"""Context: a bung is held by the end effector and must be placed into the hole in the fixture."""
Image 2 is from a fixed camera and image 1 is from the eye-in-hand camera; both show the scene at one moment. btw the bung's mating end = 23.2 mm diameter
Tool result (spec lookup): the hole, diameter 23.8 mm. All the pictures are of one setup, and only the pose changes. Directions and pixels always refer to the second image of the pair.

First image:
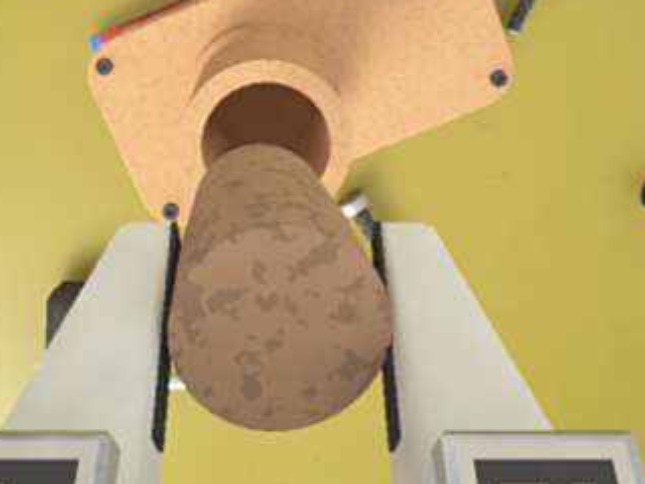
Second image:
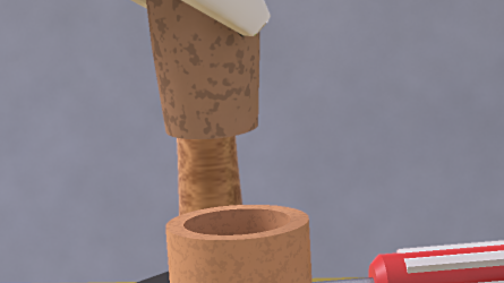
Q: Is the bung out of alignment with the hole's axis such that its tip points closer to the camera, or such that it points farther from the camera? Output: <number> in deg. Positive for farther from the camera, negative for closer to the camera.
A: 4
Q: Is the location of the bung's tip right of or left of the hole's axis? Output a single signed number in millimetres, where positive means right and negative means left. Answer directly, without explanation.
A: -4.2

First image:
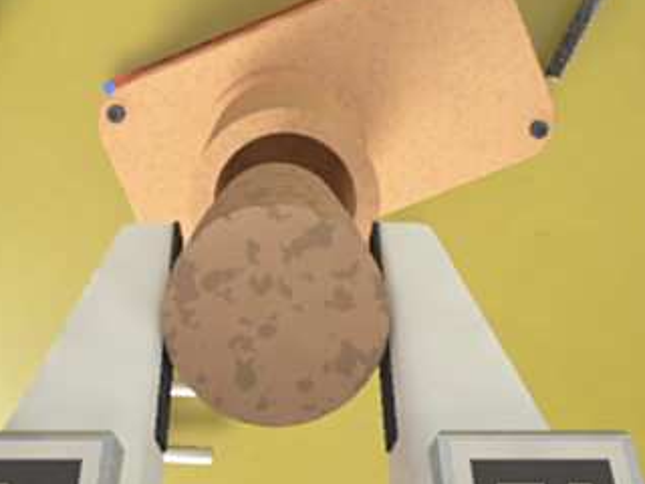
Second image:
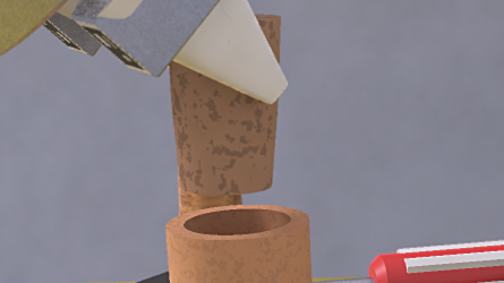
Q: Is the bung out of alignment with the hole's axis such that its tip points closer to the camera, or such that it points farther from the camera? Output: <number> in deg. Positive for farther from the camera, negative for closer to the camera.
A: -1
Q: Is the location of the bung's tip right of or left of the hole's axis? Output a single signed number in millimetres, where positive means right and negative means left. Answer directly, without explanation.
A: -1.9
